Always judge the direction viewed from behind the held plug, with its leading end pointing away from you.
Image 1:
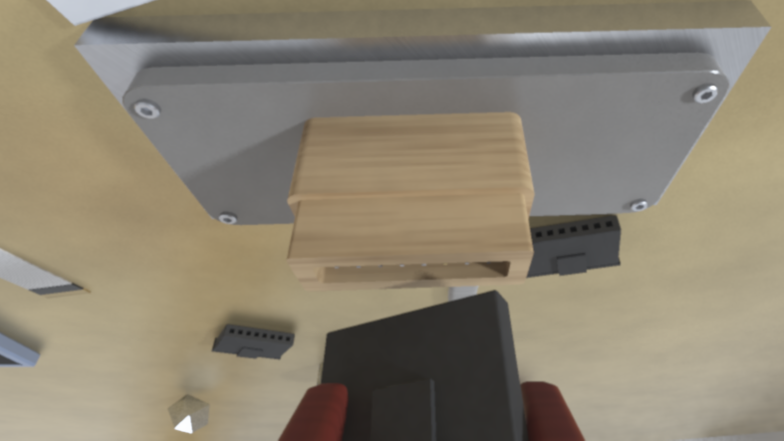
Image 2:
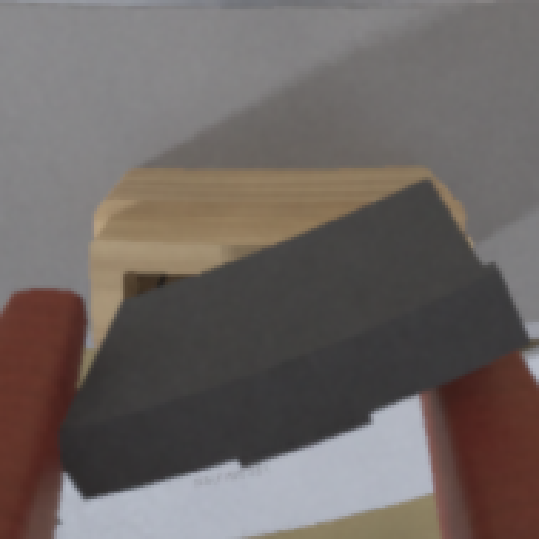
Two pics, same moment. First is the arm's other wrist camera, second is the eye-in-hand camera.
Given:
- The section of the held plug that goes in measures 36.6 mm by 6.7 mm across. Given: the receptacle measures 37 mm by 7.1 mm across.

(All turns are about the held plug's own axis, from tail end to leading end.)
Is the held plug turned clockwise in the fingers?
no
